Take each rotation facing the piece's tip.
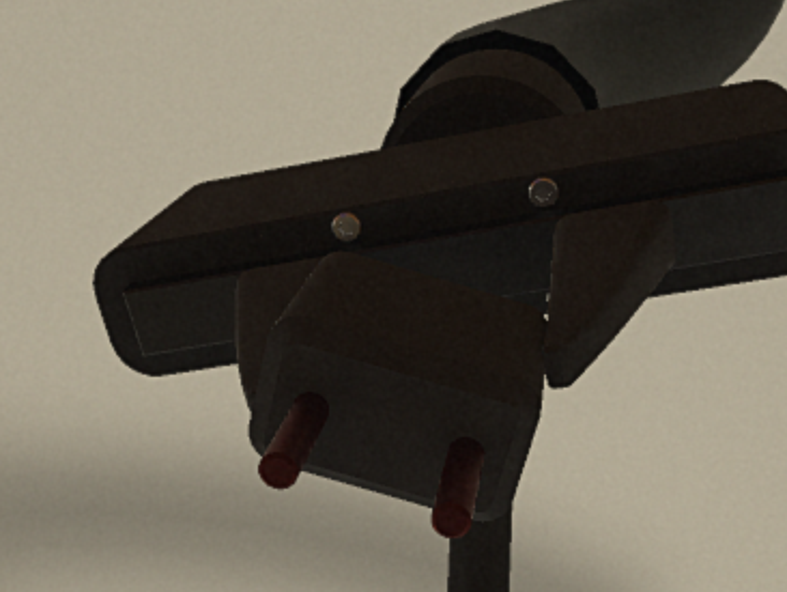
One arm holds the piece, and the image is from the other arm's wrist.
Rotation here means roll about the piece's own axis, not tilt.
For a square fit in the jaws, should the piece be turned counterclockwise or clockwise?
counterclockwise
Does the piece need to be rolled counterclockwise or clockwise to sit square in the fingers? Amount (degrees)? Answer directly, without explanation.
27° counterclockwise
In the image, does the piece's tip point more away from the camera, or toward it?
toward
